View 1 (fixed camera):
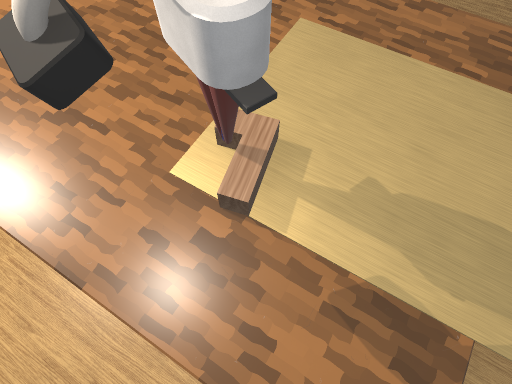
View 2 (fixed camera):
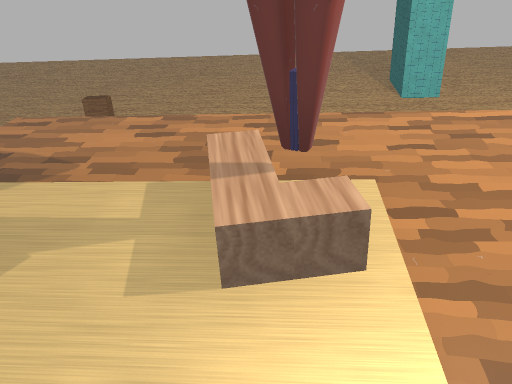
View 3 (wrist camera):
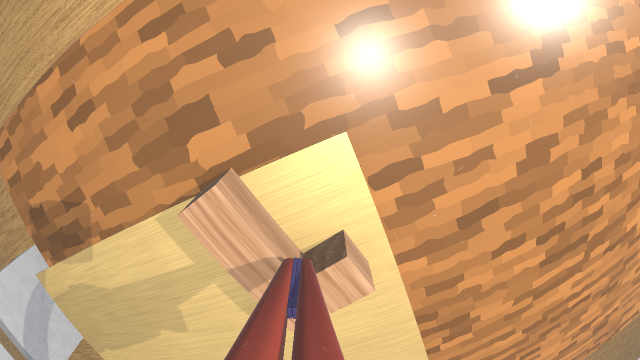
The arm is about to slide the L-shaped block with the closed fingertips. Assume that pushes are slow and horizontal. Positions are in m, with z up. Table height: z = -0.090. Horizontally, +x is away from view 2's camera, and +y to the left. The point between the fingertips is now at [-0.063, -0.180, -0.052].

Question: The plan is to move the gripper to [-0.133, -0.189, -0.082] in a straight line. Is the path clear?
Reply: No
